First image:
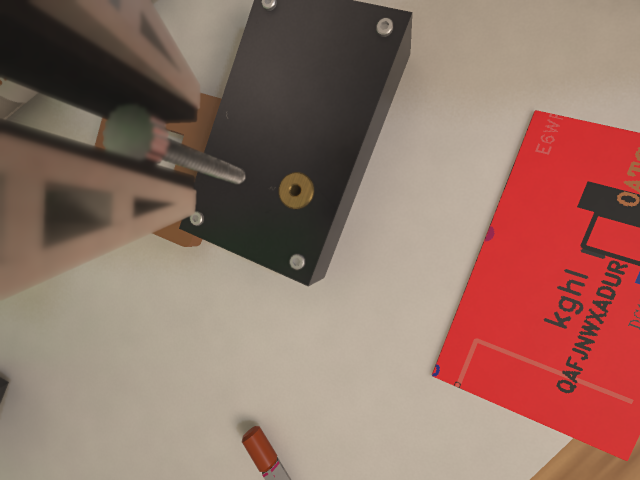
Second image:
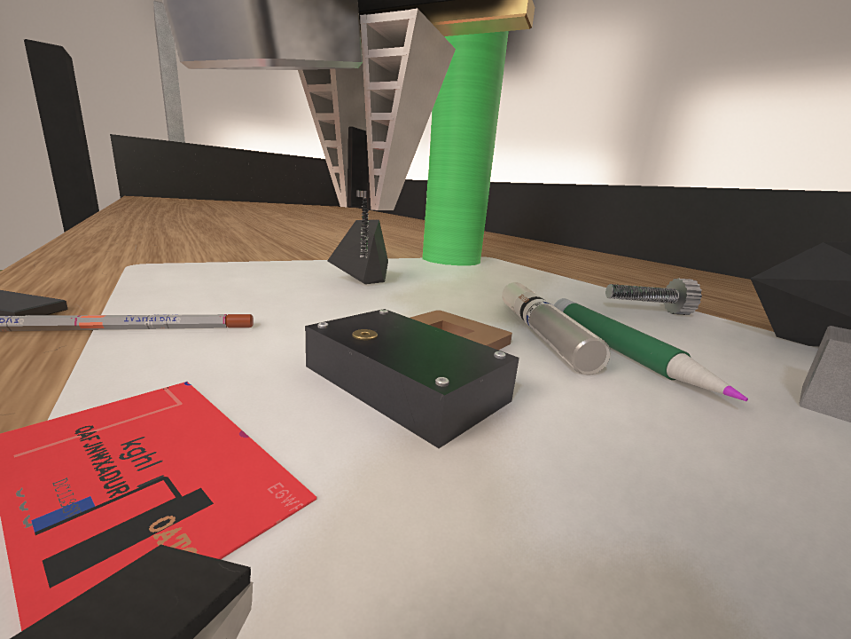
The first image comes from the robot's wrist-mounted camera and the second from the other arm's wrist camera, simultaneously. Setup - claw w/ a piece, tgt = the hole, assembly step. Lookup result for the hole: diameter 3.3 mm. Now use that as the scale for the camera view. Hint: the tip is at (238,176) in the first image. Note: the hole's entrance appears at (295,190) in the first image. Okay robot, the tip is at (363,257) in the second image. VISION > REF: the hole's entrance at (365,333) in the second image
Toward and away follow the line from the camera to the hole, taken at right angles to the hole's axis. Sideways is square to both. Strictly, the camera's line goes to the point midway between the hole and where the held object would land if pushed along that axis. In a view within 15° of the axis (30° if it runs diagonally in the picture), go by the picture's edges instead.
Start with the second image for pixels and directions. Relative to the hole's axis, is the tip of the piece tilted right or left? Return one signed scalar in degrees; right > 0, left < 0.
0
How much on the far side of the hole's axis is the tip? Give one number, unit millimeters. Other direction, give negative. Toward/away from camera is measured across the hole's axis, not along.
1
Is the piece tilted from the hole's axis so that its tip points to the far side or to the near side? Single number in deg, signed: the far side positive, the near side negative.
0
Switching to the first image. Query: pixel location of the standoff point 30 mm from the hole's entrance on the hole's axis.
(244,168)
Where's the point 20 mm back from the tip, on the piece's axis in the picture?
(160,147)
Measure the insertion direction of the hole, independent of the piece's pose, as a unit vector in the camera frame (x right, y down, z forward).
[0.25, -0.01, 0.97]
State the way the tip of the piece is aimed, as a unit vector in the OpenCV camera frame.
[0.25, -0.01, 0.97]
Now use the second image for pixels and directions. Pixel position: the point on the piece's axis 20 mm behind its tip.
(365,204)
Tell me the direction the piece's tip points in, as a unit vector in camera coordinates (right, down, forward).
[-0.07, 0.95, 0.32]
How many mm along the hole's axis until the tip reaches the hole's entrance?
32 mm
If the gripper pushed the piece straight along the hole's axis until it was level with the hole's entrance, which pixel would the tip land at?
(361,332)
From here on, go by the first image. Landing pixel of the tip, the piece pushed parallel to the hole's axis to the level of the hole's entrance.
(293,196)
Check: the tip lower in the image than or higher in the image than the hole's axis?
lower
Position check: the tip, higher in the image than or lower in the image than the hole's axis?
lower
